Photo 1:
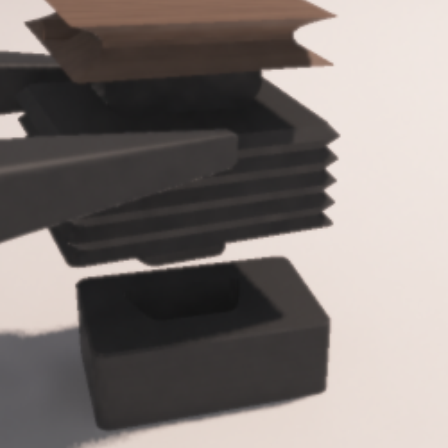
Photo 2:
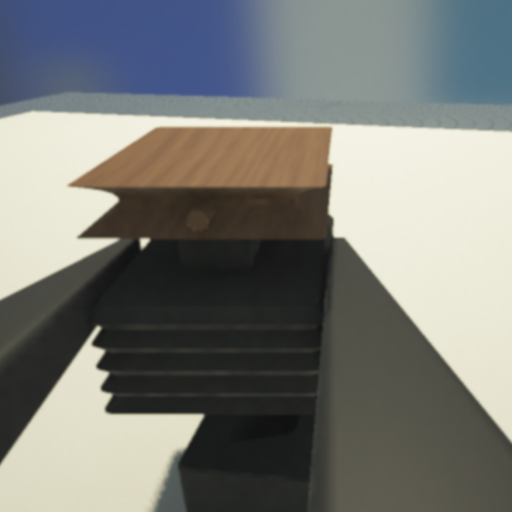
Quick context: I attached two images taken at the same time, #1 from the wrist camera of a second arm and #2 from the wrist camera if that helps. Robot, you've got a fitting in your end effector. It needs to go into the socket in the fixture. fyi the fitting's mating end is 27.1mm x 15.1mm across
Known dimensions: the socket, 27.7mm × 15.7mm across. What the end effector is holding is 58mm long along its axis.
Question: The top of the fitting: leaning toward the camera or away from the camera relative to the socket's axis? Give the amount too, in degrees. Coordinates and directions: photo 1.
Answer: Toward, 1°
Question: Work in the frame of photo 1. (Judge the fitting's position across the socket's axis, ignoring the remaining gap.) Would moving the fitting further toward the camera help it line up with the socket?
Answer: Yes
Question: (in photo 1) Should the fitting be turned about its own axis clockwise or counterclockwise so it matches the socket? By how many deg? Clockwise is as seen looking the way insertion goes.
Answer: Clockwise, 8°
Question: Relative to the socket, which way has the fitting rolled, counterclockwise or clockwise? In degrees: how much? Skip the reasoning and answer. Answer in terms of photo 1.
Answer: Counterclockwise, 8°
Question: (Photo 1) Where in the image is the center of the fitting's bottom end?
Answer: (177, 247)
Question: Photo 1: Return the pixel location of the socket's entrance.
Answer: (188, 299)
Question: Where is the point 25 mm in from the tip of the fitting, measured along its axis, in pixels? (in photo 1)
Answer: (176, 146)
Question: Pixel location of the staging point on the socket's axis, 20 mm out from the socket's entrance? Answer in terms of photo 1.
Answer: (187, 220)
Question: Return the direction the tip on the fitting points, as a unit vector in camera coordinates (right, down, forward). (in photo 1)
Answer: [-0.09, 0.89, 0.44]
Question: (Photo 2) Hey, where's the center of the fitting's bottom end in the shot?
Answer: (243, 374)
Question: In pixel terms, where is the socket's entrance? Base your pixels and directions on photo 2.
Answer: (273, 406)
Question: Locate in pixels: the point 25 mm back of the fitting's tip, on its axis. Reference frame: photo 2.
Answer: (236, 286)
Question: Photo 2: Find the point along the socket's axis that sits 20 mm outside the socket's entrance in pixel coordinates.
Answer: (267, 340)
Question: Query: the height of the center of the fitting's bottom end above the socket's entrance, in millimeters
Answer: 10.3 mm
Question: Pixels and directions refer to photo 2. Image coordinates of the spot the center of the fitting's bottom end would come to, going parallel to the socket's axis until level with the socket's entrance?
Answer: (247, 406)
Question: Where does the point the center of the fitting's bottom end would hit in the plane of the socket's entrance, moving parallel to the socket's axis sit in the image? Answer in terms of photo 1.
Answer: (178, 286)
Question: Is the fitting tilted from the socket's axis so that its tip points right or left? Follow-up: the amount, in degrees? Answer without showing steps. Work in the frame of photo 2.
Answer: Left, 2°
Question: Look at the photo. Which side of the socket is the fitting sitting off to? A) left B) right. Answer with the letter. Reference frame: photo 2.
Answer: A
